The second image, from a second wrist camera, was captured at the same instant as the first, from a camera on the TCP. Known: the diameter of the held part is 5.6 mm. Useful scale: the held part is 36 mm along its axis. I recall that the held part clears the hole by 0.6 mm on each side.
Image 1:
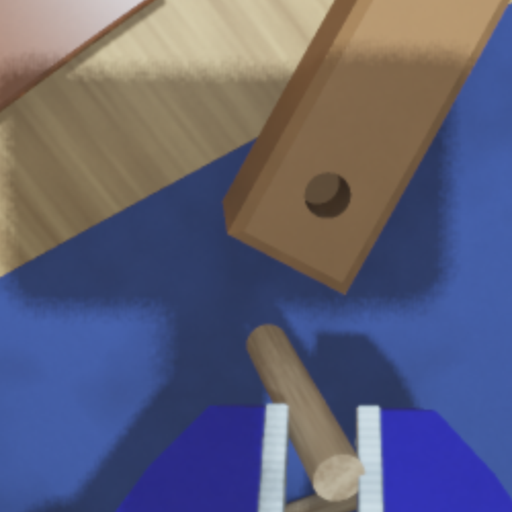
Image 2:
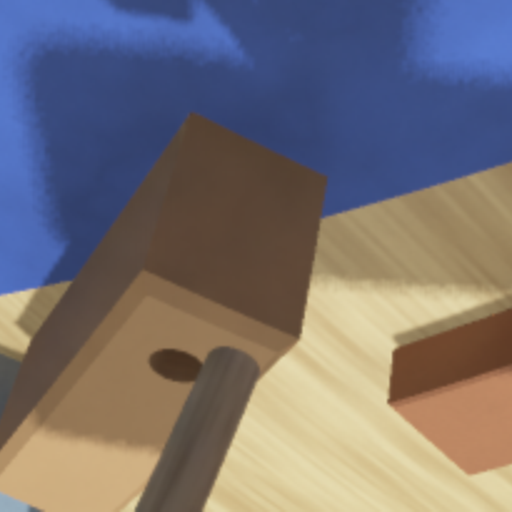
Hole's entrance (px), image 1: x=327, y=195
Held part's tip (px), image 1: x=266, y=343
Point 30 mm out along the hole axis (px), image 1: x=362, y=240
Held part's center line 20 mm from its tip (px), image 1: x=302, y=410
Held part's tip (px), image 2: x=233, y=365
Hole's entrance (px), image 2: x=176, y=366
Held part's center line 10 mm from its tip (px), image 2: x=200, y=440
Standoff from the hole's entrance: 12 mm
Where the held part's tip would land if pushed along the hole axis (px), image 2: x=252, y=278
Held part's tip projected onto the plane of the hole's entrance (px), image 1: x=261, y=318
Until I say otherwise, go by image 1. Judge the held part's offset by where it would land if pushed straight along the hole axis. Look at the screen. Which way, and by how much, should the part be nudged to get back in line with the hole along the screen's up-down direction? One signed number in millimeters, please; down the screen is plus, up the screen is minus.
-18 mm
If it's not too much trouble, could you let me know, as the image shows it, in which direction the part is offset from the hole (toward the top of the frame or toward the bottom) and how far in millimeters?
Toward the bottom of the frame, 18 mm
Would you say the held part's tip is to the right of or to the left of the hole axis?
Left
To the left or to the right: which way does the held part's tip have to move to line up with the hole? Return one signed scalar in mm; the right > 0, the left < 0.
+10
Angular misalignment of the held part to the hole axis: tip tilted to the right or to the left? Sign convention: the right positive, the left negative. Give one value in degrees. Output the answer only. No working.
-8
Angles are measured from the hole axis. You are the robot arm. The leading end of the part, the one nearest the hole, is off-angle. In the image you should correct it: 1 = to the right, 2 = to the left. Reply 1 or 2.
1
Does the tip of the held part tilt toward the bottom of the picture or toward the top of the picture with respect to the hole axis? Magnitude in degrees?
5° up
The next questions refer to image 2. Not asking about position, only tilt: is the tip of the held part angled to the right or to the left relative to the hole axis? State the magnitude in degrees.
9° right
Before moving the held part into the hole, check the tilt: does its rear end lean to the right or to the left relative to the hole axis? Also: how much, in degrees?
9° left
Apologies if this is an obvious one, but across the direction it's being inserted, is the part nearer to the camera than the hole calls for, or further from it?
nearer
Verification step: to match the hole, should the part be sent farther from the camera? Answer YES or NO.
YES
